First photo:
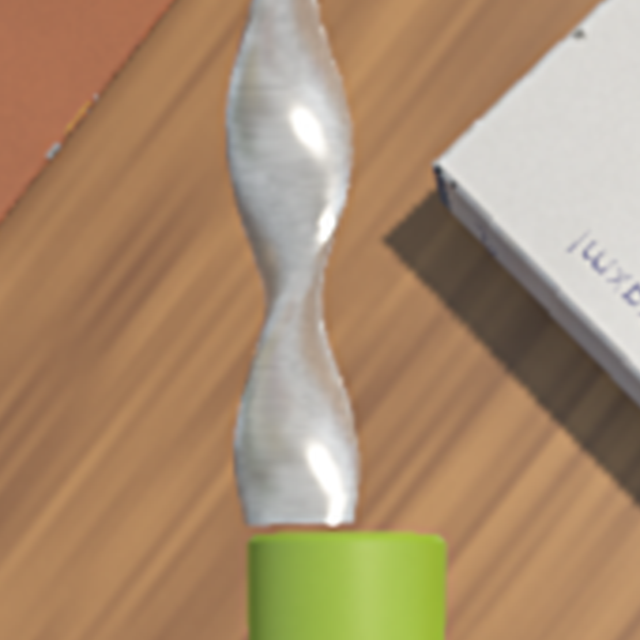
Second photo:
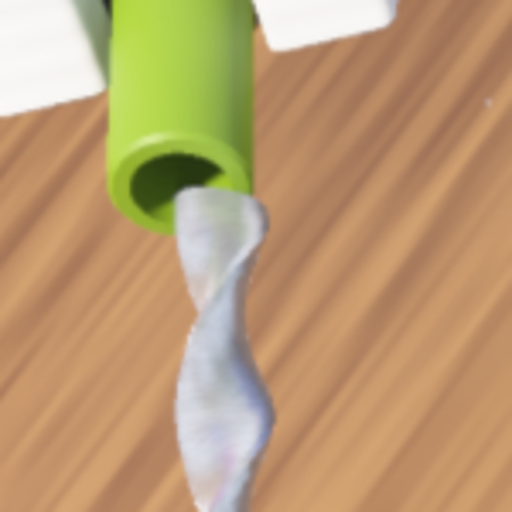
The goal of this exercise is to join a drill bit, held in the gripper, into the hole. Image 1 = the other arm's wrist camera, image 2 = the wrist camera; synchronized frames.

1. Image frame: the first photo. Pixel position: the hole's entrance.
(346, 535)
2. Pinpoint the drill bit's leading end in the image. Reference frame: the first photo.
(298, 523)
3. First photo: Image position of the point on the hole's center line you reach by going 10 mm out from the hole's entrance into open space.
(346, 359)
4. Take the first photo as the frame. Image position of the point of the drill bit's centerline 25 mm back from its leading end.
(287, 84)
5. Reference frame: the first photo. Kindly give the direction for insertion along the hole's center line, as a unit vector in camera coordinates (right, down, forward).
[0.00, 1.00, 0.08]
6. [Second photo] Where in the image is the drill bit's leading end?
(222, 204)
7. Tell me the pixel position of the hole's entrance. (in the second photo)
(180, 189)
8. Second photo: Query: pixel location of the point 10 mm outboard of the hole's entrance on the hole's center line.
(179, 293)
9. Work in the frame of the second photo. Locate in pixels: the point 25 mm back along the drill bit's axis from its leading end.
(227, 472)
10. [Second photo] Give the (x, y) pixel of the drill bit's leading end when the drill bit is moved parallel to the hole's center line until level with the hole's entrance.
(222, 197)
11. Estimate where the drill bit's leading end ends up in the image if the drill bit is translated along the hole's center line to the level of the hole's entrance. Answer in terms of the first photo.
(298, 535)
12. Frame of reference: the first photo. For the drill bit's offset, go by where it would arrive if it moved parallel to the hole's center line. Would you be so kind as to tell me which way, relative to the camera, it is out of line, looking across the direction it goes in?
Away from the camera
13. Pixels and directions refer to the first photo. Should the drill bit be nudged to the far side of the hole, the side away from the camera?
No
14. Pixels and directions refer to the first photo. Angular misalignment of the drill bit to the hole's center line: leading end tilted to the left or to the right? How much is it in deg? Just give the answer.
Right, 1 deg
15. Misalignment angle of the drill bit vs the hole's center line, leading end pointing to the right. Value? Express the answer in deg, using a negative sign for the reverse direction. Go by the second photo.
-1
